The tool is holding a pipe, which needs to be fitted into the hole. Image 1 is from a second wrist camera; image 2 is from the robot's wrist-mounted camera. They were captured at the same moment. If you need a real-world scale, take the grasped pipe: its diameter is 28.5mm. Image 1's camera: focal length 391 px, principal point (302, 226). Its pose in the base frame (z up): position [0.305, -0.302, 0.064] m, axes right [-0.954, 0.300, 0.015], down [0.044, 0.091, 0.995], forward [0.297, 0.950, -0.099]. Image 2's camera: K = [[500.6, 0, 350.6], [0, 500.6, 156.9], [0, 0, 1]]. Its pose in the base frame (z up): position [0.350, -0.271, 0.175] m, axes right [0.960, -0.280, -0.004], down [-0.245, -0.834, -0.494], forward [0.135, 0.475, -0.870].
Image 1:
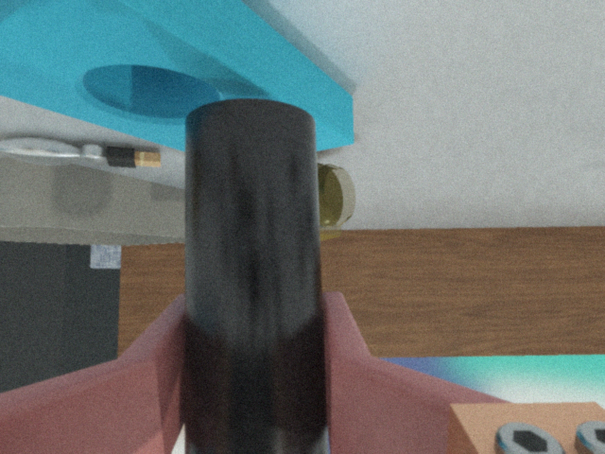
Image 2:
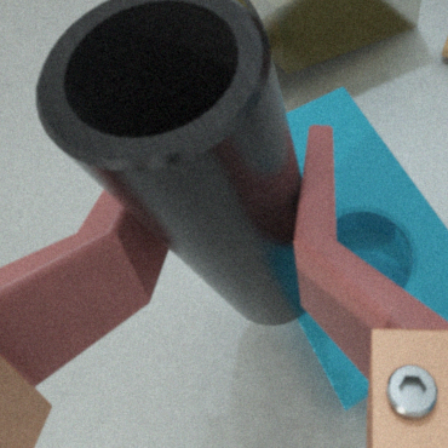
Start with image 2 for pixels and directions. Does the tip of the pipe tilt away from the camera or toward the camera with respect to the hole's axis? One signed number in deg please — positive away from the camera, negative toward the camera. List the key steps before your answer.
If it were straight, the pipe would be seen about 19° from end-on
It's seen about 18° from end-on
Its back end leans 19 - 18 = 1° toward the camera, so its tip points away from the camera
Answer: 1
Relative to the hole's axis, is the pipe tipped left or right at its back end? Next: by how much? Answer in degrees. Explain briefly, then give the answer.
Tip at (275, 274)
50 mm back along its center line: (235, 206)
If it were straight, that would be at (241, 201)
The difference has a component of 6.1 px left
At about 5.09 px/mm, that's 6.1 / 5.09 = 1.2 mm
Its back end leans asin(1.2 / 50) = 1° that way, so its tip points right
Answer: left, 1 degree
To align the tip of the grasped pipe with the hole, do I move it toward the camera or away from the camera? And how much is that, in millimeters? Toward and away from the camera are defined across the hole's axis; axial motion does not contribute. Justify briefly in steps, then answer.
Image 2: tip at (275, 274), hole at (362, 256)
Image 1: tip at (251, 126), hole at (155, 100)
Let g be the gap along the axis, d the offset away from image 2's camera, and s the offset to the right in image 2
s ≈ -26.7 mm
In image 2 it looks -6.5 mm out along the axis: 0.32 g + 0.92 d + 0.25 s = -6.5
In image 1 it looks 3.0 mm out along the axis: 0.92 g + 0.32 d + 0.21 s = 3.0
Solving: g = 10.6 mm, d = -3.5 mm
Answer: away, 3.5 mm
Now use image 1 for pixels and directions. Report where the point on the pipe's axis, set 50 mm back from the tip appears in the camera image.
(256, 358)
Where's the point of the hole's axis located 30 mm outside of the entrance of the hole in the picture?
(152, 219)
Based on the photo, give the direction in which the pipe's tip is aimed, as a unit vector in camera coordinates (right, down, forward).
[-0.03, -0.99, 0.12]
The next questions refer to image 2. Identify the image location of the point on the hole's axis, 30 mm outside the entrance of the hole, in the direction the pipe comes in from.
(364, 219)
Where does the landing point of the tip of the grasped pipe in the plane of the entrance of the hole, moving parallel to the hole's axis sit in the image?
(279, 284)
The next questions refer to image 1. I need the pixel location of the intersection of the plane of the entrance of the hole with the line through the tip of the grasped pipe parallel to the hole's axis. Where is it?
(251, 81)
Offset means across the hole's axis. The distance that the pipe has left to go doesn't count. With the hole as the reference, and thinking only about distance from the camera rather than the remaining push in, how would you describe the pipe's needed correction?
Further from the camera
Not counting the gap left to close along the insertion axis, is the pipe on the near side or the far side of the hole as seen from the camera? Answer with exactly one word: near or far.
near
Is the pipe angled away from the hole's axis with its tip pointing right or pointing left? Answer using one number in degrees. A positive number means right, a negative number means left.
-1
